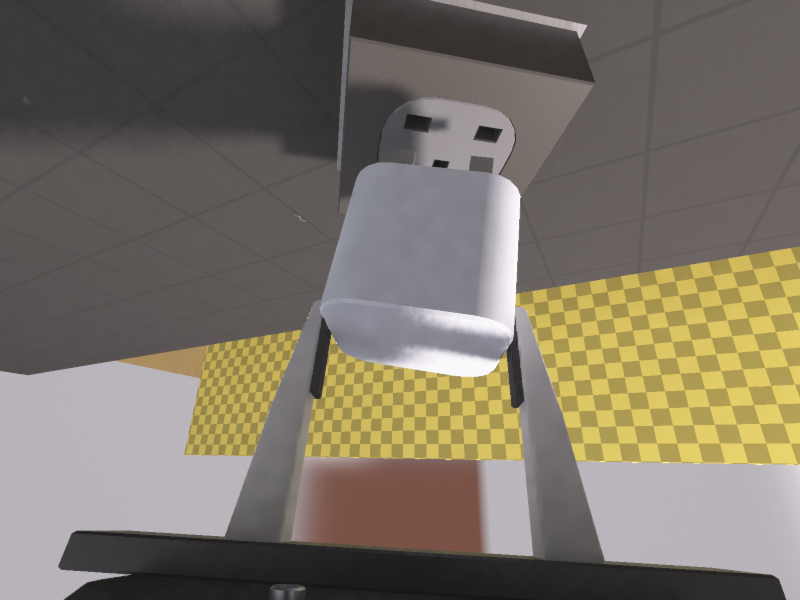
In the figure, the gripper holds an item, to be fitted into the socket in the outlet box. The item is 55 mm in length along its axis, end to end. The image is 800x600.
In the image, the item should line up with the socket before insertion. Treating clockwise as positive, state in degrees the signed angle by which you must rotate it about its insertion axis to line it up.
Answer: +12°

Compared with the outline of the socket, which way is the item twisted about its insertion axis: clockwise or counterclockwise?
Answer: It's twisted counterclockwise.

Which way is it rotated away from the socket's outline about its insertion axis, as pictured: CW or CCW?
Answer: CCW

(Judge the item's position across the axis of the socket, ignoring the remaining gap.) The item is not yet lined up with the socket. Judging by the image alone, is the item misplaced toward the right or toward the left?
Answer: Toward the left

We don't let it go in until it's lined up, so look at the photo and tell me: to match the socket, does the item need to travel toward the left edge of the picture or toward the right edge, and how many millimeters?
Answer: Toward the right edge, 1.7 mm

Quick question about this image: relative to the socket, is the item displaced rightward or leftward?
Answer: It's displaced leftward.

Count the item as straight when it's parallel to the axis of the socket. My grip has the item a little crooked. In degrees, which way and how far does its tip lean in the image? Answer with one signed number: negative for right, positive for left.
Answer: -10°

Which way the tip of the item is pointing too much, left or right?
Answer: It points too much to the right.

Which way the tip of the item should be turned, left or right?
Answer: It should be turned to the left.
